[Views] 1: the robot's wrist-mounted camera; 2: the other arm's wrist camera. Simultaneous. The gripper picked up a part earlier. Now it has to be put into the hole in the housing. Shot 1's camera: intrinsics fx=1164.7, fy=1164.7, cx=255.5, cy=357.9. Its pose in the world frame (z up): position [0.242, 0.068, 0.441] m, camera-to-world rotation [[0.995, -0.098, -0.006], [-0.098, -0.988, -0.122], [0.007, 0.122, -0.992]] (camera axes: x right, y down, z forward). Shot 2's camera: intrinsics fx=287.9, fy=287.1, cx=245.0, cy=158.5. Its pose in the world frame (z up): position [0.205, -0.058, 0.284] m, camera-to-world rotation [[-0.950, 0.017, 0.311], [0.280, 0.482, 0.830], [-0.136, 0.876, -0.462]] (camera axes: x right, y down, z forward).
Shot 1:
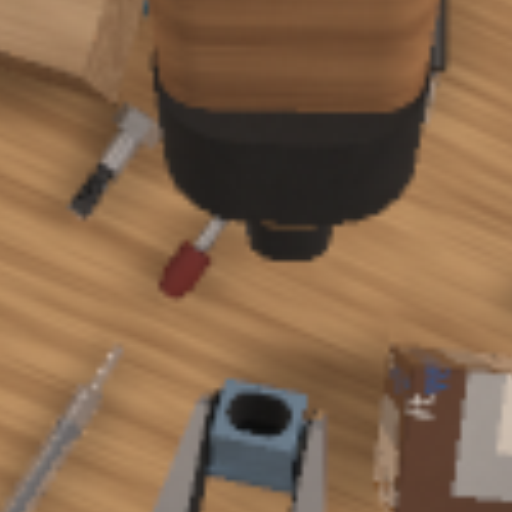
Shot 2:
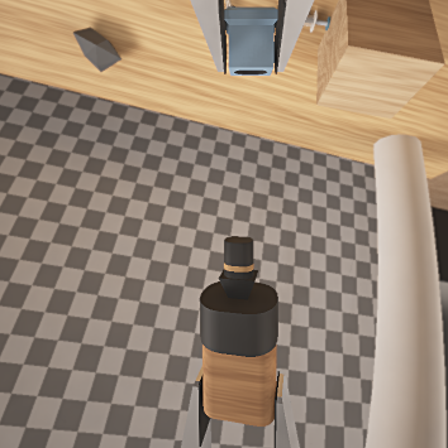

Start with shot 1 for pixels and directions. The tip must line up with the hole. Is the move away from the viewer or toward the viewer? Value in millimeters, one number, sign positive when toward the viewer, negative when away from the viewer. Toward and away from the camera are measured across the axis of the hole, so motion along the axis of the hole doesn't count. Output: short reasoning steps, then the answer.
Shot 1: tip at (289, 237), hole at (259, 413)
Shot 2: tip at (238, 239), hole at (250, 72)
Let g be the gap along the axis, d the offset away from shot 1's camera, and s the offset to the right in shot 1
s ≈ 5.1 mm
In shot 1 it looks 27.6 mm out along the axis: 0.4 g + 0.92 d - 0.02 s = 27.6
In shot 2 it looks 70.9 mm out along the axis: 0.98 g + 0.21 d + 0.04 s = 70.9
Solving: g = 72.4 mm, d = -1.4 mm
=> -1.4

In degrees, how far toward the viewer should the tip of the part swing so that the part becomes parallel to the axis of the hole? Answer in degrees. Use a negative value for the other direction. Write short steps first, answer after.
If it were straight, the part would be seen about 32° from end-on
It's seen about 31° from end-on
Its rear end leans 32 - 31 = 1° toward the viewer, so its tip points away from the viewer
=> 1

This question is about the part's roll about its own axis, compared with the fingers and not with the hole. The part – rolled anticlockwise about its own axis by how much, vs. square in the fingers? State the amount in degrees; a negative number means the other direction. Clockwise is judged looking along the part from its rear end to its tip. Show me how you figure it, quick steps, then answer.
Across its tip, its midline runs from (249, 236) to (329, 238)
Square in the fingers, that would run from (249, 237) to (329, 237)
So it's rolled about 2° clockwise
=> -2

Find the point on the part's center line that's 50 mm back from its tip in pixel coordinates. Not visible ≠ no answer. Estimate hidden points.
(292, 17)

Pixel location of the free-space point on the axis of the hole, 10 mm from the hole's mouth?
(258, 394)

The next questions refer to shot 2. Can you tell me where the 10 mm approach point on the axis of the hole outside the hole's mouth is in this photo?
(250, 96)

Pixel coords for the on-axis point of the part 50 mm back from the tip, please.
(239, 347)

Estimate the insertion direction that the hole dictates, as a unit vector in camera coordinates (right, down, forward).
[0.00, -1.00, -0.08]

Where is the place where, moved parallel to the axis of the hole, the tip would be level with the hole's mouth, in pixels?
(238, 72)

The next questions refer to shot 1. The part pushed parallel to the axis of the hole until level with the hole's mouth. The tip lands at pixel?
(283, 420)
